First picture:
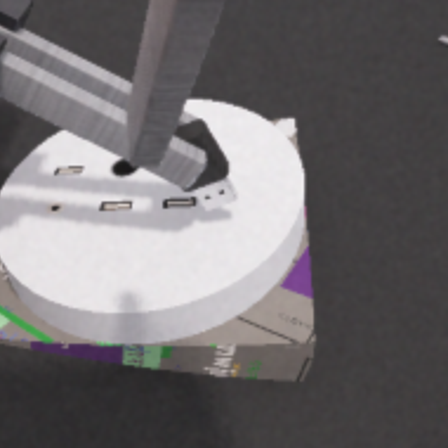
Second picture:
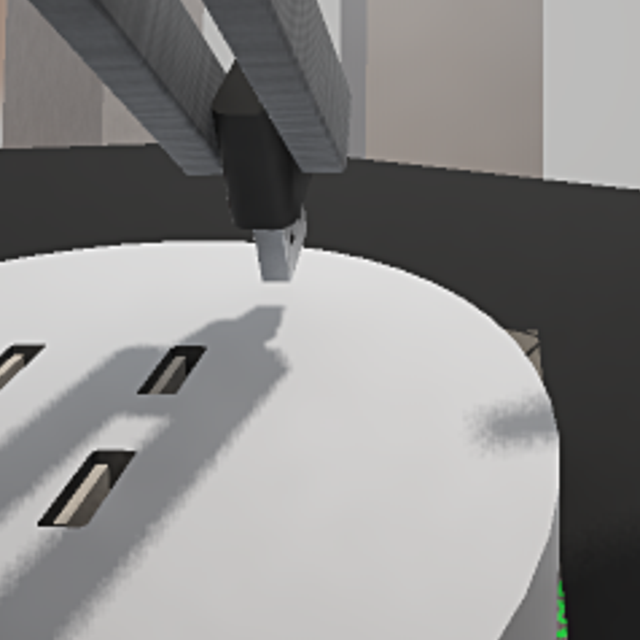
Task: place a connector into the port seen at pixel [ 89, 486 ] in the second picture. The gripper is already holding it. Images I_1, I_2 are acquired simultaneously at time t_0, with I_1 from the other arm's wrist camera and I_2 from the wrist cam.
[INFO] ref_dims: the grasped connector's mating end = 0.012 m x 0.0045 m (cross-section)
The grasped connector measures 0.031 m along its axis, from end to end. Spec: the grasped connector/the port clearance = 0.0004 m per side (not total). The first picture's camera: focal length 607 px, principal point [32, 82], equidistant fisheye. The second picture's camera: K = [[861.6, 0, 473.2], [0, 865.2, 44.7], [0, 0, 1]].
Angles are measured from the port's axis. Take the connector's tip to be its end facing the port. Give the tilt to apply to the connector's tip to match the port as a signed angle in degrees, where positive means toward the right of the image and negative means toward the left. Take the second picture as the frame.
-7°
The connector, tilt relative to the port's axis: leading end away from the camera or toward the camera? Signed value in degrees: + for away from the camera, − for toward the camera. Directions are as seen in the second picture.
19
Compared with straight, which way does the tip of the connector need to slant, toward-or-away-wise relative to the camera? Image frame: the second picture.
Toward the camera
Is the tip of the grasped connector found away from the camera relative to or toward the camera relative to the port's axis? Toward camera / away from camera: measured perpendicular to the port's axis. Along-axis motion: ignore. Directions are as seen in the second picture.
Away
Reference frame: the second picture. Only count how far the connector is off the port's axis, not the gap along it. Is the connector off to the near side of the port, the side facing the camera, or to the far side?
far
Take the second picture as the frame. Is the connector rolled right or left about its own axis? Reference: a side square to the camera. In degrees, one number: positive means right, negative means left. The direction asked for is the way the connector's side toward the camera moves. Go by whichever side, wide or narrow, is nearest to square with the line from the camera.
-18
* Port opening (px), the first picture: [116, 205]
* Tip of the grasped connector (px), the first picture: [222, 201]
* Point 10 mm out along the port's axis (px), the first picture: [110, 185]
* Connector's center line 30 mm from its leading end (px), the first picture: [181, 137]
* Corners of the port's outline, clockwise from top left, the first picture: [101, 201], [133, 200], [131, 209], [98, 210]
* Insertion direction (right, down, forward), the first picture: [0.27, 0.85, 0.45]
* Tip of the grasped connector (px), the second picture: [285, 255]
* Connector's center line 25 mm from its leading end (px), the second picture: [264, 118]
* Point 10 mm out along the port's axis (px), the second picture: [83, 399]
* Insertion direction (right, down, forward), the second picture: [0.00, 0.99, 0.14]
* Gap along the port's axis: 9.4 mm
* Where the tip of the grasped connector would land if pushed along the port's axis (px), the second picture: [287, 313]
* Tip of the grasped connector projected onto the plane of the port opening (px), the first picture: [224, 221]
